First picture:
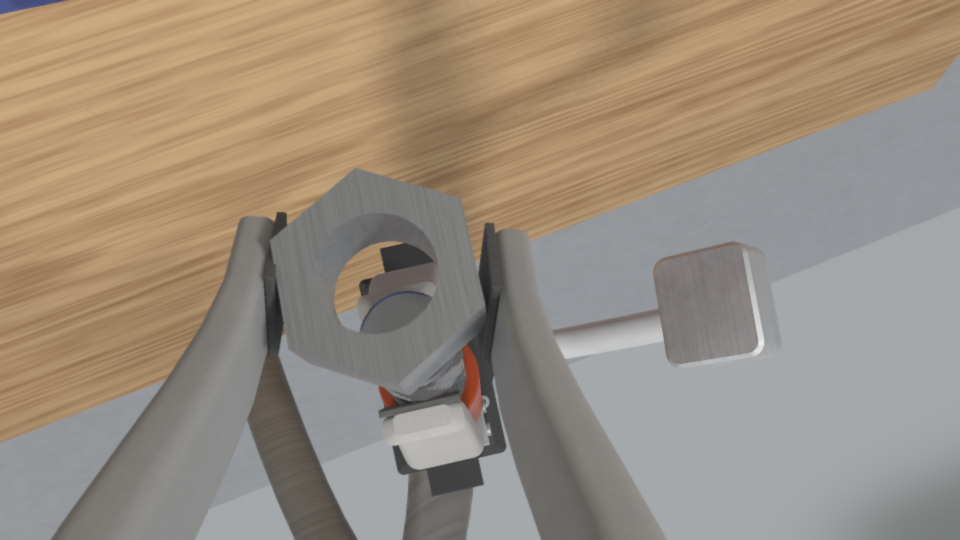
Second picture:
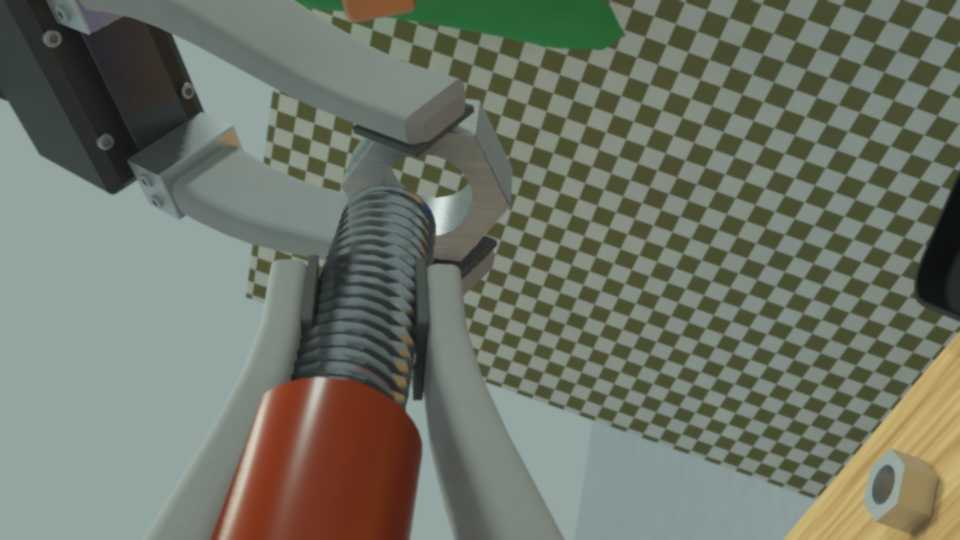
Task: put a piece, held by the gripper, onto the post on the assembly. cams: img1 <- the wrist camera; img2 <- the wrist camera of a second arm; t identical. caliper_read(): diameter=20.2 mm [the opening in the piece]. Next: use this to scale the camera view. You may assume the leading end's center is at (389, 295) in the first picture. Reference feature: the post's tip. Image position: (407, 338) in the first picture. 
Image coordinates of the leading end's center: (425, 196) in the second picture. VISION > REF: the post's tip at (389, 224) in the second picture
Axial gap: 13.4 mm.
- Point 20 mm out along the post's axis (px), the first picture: (397, 318)
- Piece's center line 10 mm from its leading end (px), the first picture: (382, 282)
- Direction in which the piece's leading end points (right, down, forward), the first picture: [0.03, 0.25, 0.97]
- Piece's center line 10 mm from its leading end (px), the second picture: (430, 174)
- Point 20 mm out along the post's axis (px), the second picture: (402, 175)
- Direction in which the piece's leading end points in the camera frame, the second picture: [-0.06, 0.57, -0.82]
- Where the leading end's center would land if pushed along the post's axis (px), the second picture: (418, 230)
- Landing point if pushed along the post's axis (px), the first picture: (397, 310)

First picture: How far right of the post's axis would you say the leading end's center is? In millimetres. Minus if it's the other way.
-2

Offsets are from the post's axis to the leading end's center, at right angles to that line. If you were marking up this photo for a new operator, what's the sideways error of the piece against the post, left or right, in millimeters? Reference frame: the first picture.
Left, 2 mm

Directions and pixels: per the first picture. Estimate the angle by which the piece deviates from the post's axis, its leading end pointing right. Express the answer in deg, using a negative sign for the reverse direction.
1

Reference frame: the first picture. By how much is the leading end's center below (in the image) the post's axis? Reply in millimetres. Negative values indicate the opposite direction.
-6

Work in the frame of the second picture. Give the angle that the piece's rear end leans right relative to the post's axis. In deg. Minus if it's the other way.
0

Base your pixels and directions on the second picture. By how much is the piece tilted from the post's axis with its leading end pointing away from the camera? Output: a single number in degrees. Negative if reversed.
-1
